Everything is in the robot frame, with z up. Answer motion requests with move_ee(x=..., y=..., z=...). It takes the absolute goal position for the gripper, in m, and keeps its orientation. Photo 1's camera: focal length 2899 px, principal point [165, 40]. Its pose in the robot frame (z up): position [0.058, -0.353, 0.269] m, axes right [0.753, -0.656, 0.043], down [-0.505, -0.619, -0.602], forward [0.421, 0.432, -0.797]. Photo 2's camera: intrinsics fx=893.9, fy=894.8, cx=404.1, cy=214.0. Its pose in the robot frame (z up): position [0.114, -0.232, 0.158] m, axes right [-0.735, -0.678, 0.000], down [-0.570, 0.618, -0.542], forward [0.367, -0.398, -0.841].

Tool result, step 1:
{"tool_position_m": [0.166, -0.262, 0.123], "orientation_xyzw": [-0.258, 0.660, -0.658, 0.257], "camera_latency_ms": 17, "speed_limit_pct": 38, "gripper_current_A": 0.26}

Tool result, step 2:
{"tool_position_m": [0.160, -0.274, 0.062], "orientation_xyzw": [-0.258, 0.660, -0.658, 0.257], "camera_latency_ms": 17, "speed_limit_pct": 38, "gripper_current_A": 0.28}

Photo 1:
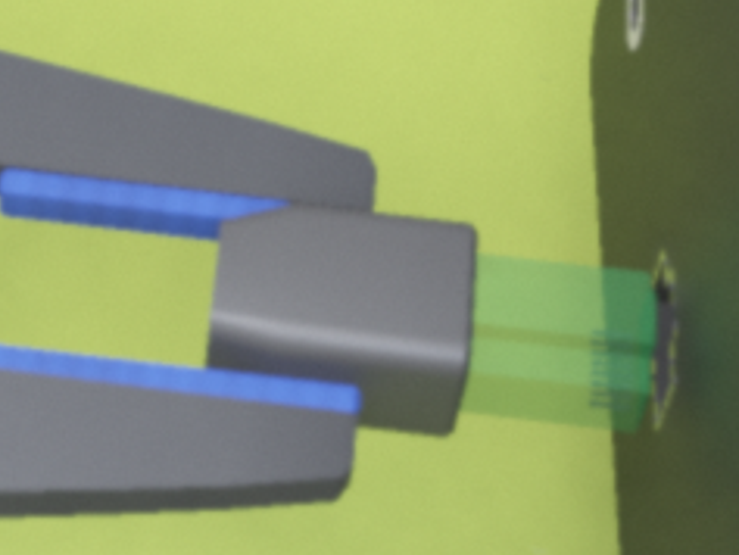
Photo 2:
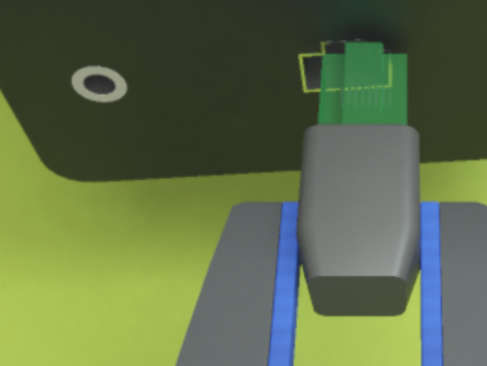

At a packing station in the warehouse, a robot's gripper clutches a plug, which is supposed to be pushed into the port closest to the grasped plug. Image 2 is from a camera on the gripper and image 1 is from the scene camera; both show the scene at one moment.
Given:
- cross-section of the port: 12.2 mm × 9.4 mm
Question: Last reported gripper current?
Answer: 0.28 A

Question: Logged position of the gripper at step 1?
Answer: [0.166, -0.262, 0.123]

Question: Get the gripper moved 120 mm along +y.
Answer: move_ee(x=0.160, y=-0.154, z=0.062)
